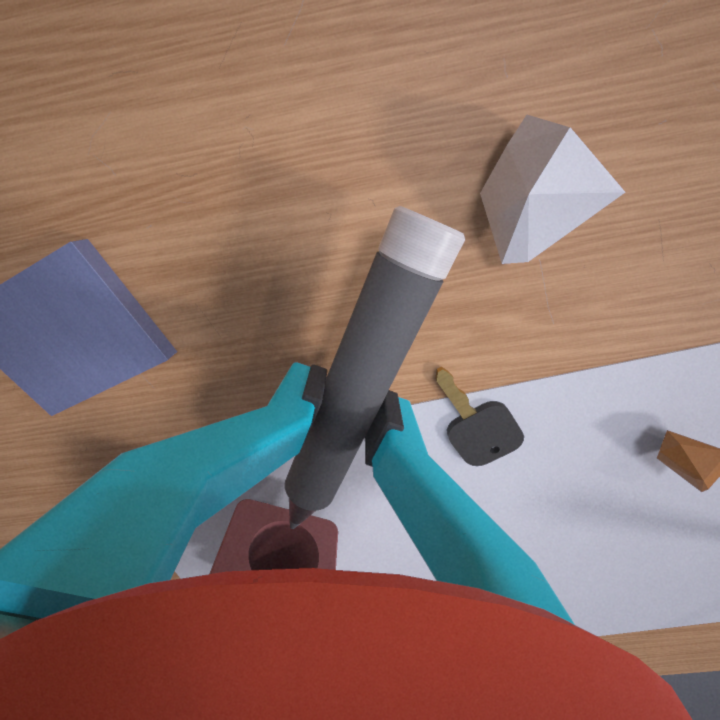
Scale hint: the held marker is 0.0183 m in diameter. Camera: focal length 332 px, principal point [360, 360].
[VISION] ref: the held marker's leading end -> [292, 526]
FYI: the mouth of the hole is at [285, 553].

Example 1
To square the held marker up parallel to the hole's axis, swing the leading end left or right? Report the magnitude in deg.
0°
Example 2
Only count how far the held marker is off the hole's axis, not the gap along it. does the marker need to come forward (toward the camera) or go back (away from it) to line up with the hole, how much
forward, 9.2 mm
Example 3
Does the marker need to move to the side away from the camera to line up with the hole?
No
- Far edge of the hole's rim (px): [298, 524]
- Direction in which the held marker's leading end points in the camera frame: [-0.37, 0.83, 0.42]
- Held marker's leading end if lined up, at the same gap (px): [286, 550]
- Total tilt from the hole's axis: 0°
